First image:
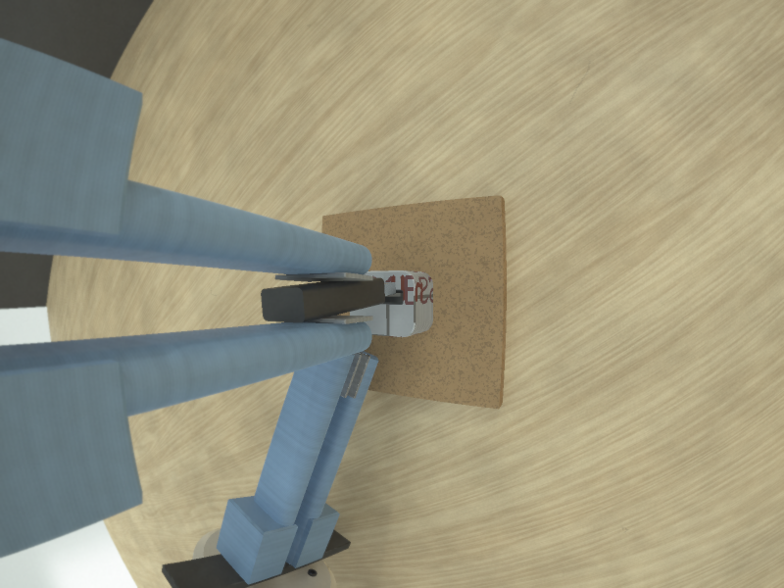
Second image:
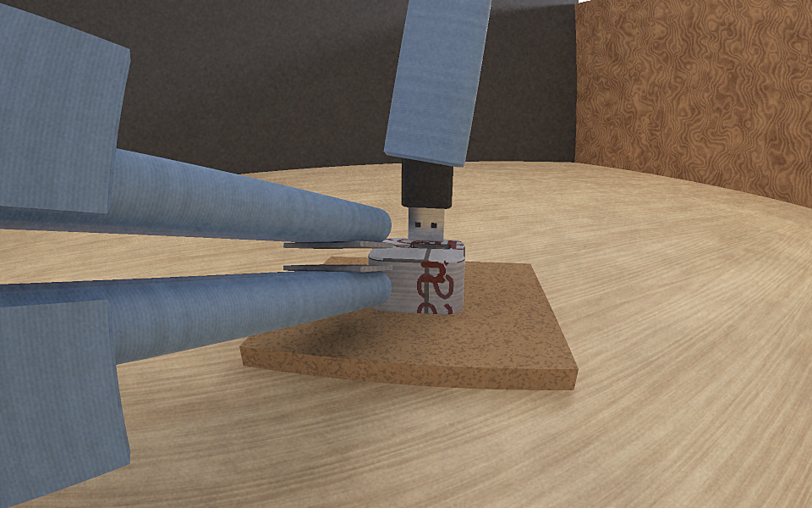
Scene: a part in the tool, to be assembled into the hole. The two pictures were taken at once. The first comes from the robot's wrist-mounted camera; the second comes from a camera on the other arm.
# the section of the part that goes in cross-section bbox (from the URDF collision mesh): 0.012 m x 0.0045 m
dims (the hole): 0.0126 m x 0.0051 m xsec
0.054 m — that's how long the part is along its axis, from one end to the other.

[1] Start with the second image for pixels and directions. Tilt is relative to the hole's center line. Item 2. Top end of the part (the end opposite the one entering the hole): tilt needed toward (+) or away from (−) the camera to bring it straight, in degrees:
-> -4°

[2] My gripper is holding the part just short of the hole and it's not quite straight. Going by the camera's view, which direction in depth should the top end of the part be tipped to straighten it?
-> Away from the camera

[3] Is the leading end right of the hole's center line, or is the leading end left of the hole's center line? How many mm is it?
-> left, 1.6 mm

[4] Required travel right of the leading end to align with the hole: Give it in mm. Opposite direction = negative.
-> 1.6

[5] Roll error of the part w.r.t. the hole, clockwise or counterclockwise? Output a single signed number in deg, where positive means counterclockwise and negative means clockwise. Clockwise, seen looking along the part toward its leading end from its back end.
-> 1

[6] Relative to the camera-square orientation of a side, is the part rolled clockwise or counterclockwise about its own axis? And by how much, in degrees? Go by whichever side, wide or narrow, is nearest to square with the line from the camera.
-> clockwise, 4°

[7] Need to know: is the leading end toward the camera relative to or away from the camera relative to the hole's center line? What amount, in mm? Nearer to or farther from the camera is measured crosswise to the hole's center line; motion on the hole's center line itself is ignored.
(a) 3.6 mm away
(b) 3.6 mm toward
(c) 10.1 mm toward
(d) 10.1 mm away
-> a

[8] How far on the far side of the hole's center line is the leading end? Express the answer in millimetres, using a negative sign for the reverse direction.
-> 3.6

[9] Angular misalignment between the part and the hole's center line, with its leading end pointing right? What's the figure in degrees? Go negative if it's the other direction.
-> -1
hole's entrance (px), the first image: x=388, y=297
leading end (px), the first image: x=382, y=288
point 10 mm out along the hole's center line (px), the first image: x=374, y=298
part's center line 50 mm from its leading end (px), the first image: x=291, y=303
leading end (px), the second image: x=426, y=239
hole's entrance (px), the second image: x=430, y=246
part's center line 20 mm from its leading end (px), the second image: x=427, y=181
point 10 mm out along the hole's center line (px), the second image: x=431, y=216
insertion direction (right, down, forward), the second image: [0.00, 0.96, 0.29]
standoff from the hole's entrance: 1.4 mm
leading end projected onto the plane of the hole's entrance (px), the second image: x=426, y=243
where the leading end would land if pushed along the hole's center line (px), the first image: x=384, y=288
